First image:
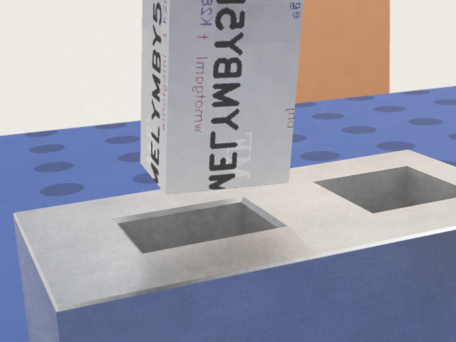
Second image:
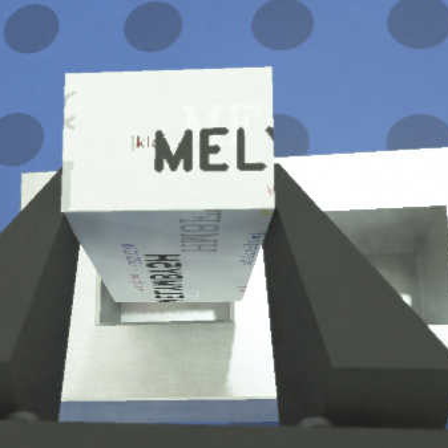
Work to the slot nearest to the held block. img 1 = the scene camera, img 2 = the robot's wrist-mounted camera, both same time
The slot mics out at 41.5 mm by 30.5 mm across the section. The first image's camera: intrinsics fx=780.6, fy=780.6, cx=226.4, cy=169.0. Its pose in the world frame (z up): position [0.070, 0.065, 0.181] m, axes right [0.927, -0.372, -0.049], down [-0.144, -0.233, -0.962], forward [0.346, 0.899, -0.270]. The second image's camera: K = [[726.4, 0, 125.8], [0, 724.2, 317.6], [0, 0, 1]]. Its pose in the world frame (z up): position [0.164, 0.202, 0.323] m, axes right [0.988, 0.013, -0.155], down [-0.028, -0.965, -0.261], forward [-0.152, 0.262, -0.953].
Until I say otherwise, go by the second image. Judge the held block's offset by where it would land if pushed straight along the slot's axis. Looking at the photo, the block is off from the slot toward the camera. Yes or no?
Yes
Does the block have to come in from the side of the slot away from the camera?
No
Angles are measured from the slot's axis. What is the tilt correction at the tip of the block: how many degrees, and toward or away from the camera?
7° toward the camera
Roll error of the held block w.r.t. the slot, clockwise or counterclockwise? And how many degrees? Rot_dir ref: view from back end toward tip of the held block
1 deg clockwise
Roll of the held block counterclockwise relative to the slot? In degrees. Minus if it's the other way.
-1
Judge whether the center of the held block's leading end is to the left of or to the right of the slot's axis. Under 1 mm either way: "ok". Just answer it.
Right
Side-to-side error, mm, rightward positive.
5.7 mm
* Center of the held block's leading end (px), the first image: (213, 173)
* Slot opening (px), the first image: (196, 222)
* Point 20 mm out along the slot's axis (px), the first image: (192, 158)
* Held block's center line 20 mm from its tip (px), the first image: (215, 108)
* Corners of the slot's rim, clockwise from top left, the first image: (117, 219), (240, 198), (281, 225), (144, 251)
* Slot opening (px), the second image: (163, 274)
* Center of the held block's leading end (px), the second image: (178, 258)
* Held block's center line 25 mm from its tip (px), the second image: (176, 236)
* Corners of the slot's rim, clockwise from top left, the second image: (101, 233), (227, 227), (230, 318), (98, 321)
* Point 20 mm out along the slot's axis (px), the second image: (156, 252)
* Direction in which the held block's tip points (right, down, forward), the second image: [0.09, 0.16, 0.98]
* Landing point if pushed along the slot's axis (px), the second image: (182, 274)
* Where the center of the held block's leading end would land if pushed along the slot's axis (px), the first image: (215, 219)
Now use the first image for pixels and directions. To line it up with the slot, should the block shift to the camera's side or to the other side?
the camera's side
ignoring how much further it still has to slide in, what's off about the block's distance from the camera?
it's too far
